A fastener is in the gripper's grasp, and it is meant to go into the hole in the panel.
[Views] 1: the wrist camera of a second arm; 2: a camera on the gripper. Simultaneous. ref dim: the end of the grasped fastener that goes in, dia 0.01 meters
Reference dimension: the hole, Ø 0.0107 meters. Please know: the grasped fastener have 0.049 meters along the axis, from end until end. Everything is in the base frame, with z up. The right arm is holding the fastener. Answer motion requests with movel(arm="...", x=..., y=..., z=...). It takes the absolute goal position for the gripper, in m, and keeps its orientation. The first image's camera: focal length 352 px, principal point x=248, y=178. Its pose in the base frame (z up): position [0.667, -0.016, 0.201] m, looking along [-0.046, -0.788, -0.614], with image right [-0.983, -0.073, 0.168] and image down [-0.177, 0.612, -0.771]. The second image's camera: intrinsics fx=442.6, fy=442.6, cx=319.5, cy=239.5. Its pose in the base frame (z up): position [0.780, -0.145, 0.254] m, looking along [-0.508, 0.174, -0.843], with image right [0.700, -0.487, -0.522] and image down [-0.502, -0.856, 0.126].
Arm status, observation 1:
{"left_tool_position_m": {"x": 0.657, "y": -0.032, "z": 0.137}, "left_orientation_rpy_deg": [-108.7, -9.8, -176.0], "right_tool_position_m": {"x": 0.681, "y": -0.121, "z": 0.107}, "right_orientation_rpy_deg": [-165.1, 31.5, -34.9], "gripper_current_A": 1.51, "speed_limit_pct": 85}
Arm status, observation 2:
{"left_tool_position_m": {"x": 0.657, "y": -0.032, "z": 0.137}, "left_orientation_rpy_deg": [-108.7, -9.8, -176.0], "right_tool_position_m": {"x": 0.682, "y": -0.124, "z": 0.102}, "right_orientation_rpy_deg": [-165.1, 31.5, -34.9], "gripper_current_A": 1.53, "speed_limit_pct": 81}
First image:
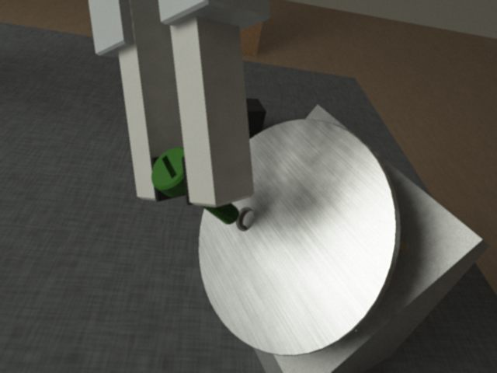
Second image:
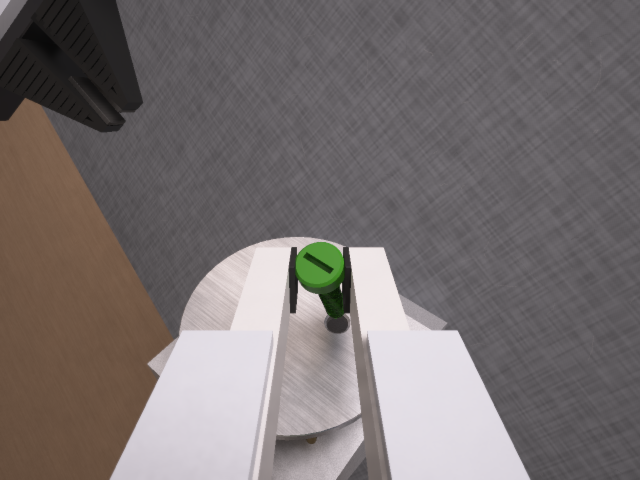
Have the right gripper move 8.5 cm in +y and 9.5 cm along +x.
movel(arm="right", x=0.777, y=-0.039, z=0.102)
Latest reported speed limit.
81%
